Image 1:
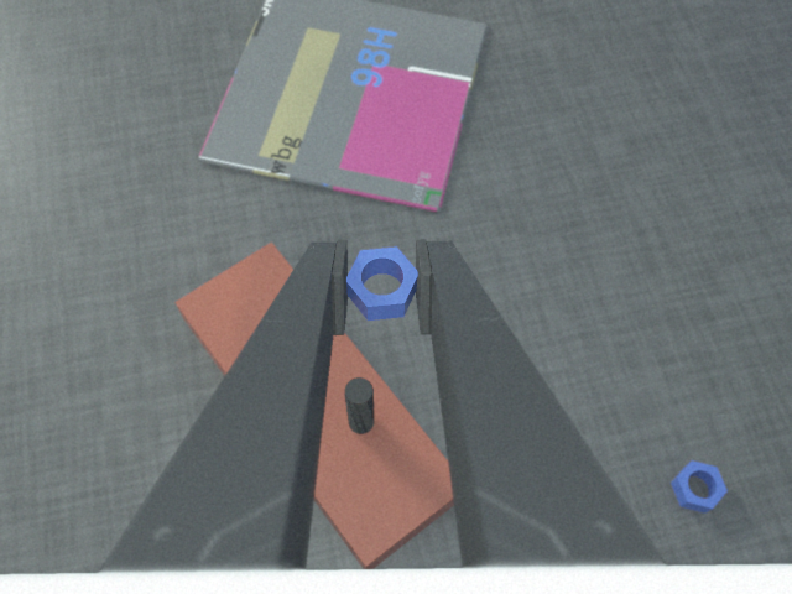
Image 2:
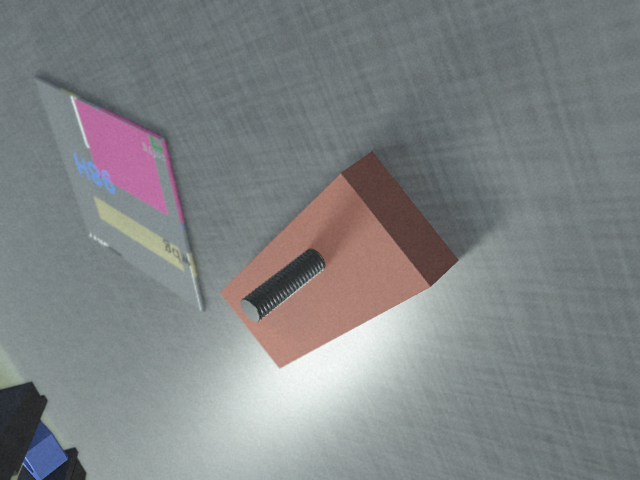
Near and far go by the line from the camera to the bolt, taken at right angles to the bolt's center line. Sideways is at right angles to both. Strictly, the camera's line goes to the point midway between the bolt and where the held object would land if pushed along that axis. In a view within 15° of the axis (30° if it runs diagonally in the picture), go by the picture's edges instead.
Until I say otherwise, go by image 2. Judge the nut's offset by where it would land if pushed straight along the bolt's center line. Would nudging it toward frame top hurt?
Yes
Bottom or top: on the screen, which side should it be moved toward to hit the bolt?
bottom
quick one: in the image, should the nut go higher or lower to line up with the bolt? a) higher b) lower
b
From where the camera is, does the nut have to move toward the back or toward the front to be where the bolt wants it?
back
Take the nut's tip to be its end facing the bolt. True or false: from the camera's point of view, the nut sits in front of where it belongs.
True
